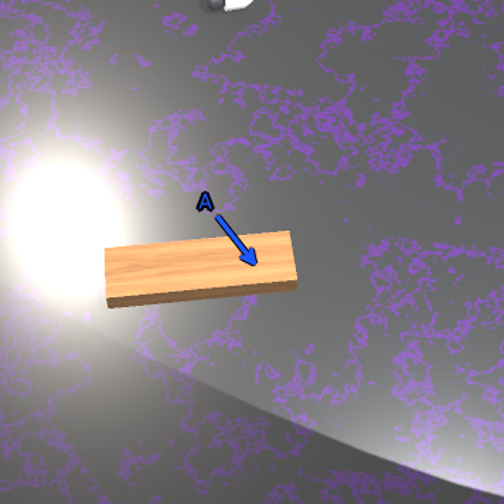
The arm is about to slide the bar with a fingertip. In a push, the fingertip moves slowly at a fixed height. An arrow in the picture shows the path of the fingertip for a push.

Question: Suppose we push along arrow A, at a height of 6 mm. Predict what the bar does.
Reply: It slides, and turns clockwise by about 20° (seen from above).
